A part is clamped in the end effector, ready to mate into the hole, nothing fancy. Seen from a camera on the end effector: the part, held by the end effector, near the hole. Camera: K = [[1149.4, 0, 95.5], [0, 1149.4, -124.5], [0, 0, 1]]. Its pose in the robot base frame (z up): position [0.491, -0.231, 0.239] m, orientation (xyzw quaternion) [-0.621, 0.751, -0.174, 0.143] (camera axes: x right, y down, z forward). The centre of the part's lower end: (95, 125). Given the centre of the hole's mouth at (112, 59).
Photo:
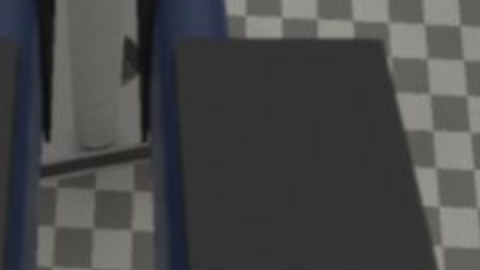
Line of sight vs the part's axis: 13.7°
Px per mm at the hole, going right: 4.8
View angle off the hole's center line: 16.9°
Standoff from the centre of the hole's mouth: 1.4 mm
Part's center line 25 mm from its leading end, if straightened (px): (95, 92)
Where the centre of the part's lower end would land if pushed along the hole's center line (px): (95, 127)
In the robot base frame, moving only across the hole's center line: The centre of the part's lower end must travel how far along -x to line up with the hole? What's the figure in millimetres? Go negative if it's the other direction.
-13.2
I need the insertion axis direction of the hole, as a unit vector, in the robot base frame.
[0.00, 0.00, -1.00]
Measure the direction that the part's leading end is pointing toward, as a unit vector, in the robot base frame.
[0.00, 0.00, -1.00]
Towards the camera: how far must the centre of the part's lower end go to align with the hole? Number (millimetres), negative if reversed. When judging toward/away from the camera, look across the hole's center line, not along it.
-14.1
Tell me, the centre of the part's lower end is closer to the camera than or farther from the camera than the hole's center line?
Closer
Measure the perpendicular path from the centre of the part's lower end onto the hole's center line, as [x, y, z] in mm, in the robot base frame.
[13.2, -5.9, 0.0]
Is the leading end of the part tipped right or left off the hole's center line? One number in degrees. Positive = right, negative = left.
0.0
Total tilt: 0.0°
